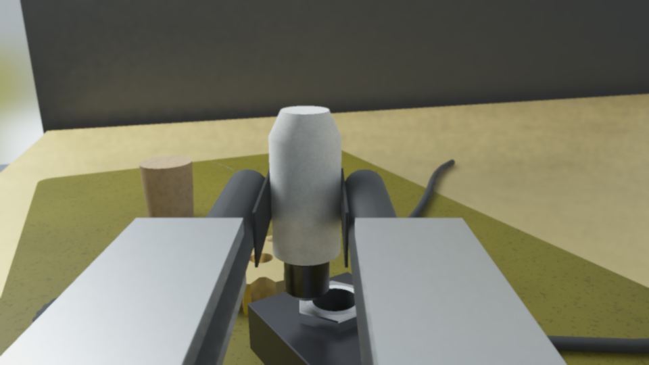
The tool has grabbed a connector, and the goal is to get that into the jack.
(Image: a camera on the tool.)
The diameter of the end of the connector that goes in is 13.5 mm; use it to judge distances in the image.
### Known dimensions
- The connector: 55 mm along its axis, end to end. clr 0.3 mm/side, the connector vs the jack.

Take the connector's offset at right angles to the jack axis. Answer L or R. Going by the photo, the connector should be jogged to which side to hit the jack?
R

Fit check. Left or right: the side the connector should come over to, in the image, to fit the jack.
Right

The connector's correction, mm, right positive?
8.4 mm

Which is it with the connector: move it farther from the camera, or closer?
Move it farther from the camera, 3.4 mm.

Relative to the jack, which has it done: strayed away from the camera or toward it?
toward

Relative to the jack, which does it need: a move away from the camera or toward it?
away
